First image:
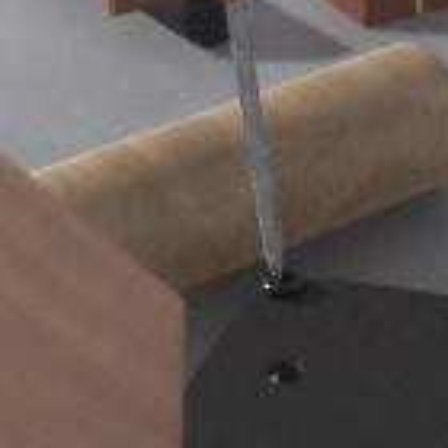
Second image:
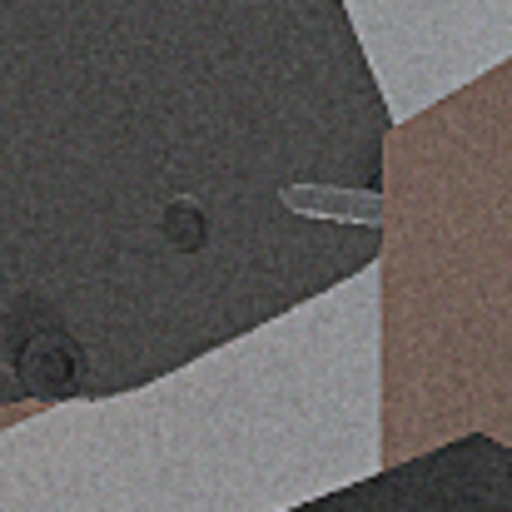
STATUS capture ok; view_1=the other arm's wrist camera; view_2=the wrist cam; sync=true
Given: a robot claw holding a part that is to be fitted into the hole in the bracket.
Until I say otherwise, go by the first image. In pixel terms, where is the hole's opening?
[283, 371]
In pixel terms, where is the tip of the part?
[278, 283]
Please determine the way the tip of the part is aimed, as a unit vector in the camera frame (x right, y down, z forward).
[0.14, 0.97, 0.19]
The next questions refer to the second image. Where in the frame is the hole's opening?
[186, 224]
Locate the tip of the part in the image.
[278, 195]
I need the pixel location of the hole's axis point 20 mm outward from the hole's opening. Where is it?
[305, 190]
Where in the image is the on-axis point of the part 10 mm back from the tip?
[335, 203]
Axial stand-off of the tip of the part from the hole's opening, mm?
15.1 mm
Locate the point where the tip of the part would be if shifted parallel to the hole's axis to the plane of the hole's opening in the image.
[191, 220]
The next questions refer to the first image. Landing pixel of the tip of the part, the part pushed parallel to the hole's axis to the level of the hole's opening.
[283, 374]
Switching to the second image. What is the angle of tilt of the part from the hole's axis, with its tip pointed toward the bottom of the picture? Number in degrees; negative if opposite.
-12
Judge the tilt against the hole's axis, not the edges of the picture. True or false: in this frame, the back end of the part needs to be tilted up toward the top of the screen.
True
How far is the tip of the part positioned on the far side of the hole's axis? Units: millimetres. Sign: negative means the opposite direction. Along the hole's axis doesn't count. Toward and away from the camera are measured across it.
0.7
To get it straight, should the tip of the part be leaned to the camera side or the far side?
Lean it 10° to the camera side.
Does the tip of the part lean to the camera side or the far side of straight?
It leans to the far side, by 10°.
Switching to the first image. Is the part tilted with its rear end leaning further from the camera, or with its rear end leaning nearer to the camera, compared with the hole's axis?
further
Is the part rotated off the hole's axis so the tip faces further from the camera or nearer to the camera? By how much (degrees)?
nearer, 14 degrees
